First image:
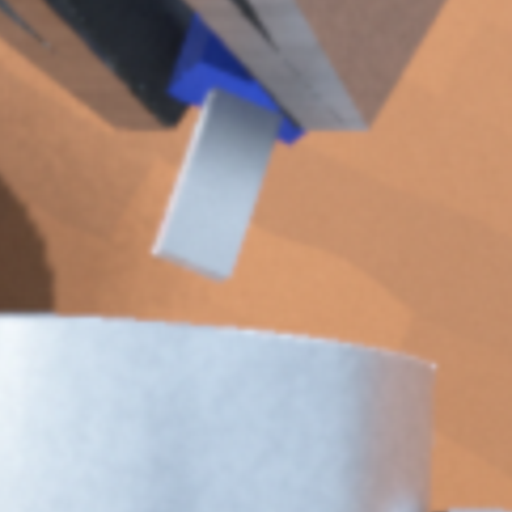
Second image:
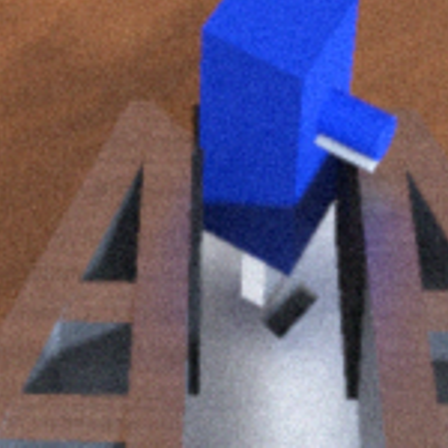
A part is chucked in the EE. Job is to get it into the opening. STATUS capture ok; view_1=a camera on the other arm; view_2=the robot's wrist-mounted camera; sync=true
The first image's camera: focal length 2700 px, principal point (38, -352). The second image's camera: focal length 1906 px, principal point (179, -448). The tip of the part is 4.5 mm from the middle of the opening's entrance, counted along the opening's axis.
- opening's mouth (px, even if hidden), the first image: (192, 350)
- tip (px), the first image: (190, 266)
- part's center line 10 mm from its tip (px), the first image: (249, 93)
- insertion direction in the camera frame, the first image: [-0.08, 0.94, -0.32]
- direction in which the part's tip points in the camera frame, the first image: [-0.34, 0.84, -0.42]
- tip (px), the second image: (265, 280)
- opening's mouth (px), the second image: (289, 309)
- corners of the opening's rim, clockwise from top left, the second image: (299, 277), (319, 298), (279, 340), (259, 319)
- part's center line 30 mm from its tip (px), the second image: (279, 33)
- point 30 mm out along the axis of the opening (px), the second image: (275, 197)
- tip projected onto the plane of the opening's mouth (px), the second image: (267, 295)
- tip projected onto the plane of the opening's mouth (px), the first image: (185, 353)

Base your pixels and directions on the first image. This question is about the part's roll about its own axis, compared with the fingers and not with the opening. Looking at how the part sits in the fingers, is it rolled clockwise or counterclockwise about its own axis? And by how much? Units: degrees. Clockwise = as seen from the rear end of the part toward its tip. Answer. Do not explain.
clockwise, 29 degrees

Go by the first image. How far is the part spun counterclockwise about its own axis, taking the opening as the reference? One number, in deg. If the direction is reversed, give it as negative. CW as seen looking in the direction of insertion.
15

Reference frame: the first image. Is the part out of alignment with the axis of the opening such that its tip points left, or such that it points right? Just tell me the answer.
left

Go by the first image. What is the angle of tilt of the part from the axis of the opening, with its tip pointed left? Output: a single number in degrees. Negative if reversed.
15

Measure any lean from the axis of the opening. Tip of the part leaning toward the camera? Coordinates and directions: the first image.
Yes

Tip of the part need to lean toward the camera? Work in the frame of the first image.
No

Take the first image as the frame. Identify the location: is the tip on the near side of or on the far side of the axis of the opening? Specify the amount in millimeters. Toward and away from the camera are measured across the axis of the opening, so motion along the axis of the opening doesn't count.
far side, 1.9 mm

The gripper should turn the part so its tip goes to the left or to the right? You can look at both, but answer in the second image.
So the tip goes to the right.

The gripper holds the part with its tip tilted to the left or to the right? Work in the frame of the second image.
The tip is tilted to the left.

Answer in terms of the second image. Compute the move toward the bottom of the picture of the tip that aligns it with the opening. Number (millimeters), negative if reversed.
1.0

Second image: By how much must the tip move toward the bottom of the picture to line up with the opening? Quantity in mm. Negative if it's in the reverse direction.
1.0
